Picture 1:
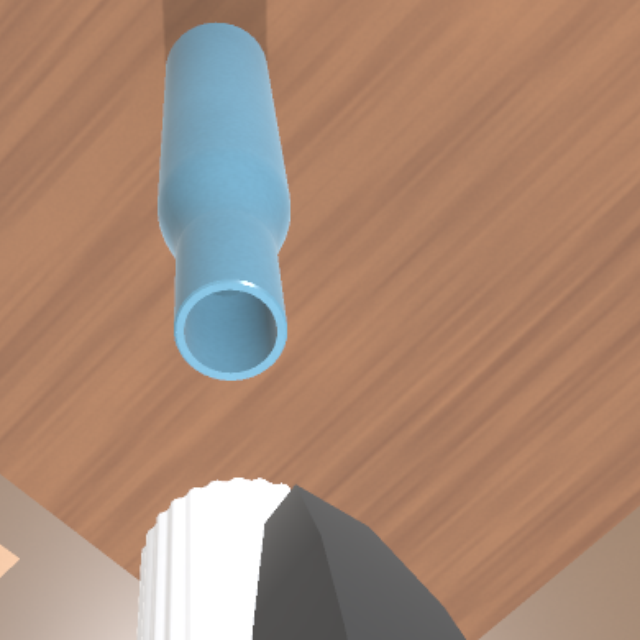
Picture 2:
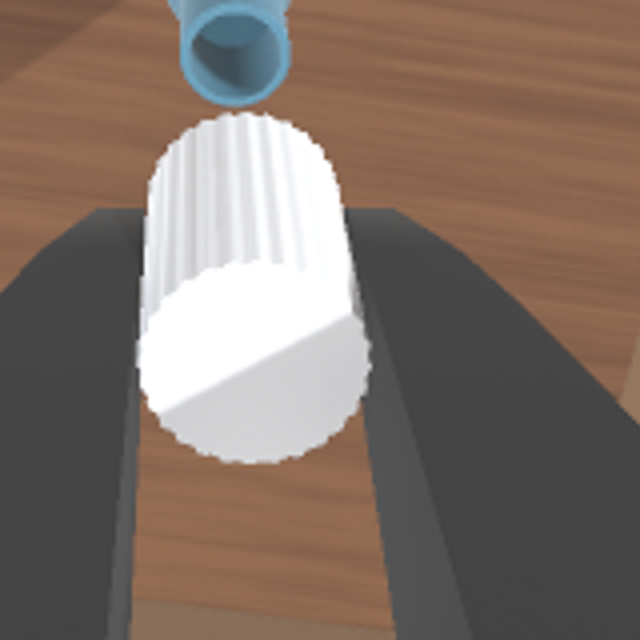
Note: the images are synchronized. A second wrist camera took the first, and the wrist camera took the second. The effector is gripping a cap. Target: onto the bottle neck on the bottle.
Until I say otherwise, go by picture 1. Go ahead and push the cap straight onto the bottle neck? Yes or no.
Yes. It's lined up and straight, so push it straight on.

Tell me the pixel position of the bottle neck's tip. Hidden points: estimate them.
[230, 331]

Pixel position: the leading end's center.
[244, 566]

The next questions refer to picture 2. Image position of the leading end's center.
[243, 200]

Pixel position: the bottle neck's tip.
[235, 56]

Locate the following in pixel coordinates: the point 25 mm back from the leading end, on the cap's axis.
[252, 339]

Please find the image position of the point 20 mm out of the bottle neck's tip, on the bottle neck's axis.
[240, 122]

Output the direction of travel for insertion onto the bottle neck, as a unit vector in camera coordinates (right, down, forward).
[0.00, -0.33, 0.94]

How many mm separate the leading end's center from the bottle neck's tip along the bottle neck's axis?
38.4 mm

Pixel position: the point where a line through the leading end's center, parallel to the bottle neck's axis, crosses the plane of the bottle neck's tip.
[233, 56]

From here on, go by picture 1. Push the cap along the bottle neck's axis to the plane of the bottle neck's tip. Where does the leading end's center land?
[231, 329]
